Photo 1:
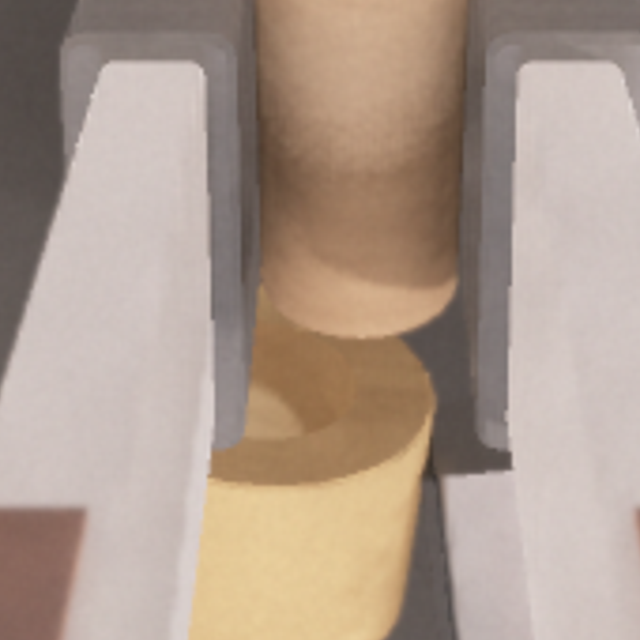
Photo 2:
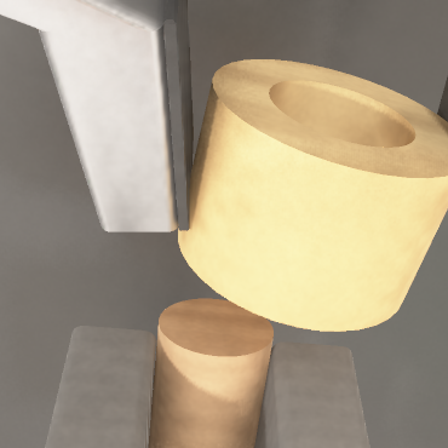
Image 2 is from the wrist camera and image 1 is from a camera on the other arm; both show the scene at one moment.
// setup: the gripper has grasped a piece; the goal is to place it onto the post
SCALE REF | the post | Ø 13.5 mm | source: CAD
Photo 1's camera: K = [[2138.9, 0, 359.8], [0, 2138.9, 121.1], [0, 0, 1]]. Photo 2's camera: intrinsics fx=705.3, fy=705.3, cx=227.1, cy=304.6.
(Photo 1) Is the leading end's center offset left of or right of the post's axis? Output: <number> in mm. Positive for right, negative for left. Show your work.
Leading end at (254, 377), post at (359, 272)
Gap along the axis ≈ 9.6 mm
Pushed straight on, it lands at (251, 273)
Its miss has a component of 107.2 px left
Scale that way ≈ 14.63 px/mm
Offset = 107.2 / 14.63 = 7.3 mm
So: -7.3
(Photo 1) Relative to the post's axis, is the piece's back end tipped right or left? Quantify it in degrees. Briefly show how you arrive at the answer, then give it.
Leading end at (254, 377)
10 mm back along its center line: (240, 491)
If it were straight, that would be at (257, 477)
The difference has a component of 16.1 px left
At about 13.65 px/mm, that's 16.1 / 13.65 = 1.2 mm
Its back end leans asin(1.2 / 10) = 7° that way, so its leading end points right
So: Left, 7 degrees
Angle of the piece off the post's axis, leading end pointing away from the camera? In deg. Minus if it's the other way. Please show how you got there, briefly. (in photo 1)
Leading end at (254, 377)
10 mm back along its center line: (240, 491)
If it were straight, that would be at (257, 477)
The difference has a component of 14.7 px towards the camera
At about 9.82 px/mm, that's 14.7 / 9.82 = 1.5 mm
Its back end leans asin(1.5 / 10) = 9° that way, so its leading end points away from the camera
So: 9
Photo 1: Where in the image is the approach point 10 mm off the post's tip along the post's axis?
(357, 381)
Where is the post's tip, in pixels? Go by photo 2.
(216, 325)
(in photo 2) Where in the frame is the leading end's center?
(291, 257)
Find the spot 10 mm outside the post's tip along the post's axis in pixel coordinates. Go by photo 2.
(226, 246)
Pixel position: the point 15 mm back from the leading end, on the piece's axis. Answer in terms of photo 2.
(335, 132)
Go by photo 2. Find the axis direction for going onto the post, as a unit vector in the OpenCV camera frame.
[-0.12, 0.88, 0.46]
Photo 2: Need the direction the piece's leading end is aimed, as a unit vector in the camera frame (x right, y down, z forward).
[-0.23, 0.78, 0.58]
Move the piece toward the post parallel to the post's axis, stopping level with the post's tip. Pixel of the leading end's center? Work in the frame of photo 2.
(278, 331)
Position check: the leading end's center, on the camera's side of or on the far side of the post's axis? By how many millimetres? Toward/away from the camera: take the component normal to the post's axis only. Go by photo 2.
Far side, 0.8 mm
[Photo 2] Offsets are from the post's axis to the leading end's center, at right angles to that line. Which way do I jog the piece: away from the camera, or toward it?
toward
